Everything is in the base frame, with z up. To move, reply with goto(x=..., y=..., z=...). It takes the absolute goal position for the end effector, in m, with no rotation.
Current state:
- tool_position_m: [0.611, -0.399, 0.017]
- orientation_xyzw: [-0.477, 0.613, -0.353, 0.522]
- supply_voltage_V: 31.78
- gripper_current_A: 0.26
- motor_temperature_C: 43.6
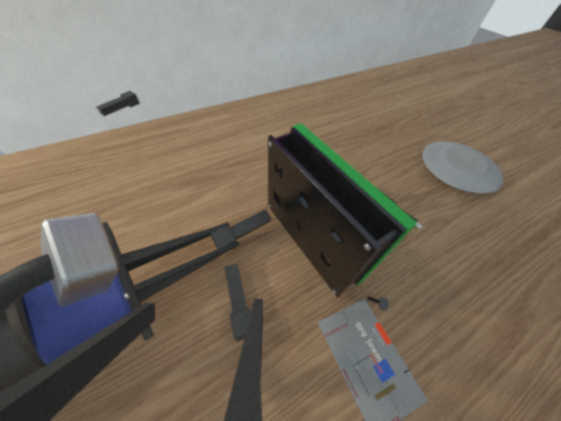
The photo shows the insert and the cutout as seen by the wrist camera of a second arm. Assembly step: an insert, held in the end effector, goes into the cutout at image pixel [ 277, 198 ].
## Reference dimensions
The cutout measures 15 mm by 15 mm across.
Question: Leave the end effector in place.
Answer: goto(x=0.611, y=-0.399, z=0.017)
